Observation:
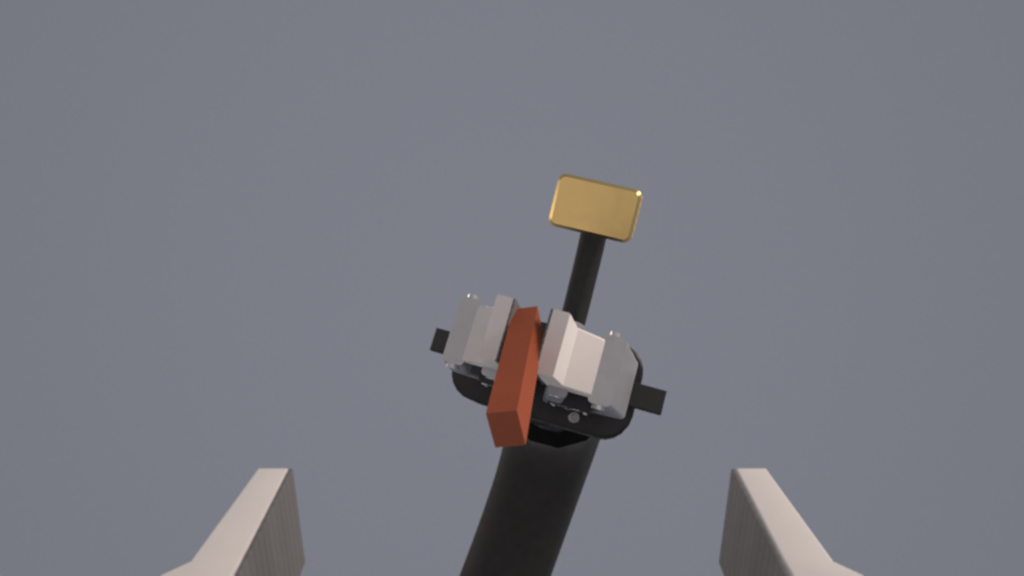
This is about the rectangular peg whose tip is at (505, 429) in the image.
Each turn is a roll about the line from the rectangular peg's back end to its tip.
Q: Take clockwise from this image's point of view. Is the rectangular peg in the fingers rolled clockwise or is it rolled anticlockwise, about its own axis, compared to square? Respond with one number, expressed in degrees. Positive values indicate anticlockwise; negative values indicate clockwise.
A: 20
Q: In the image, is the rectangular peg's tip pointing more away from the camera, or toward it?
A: toward
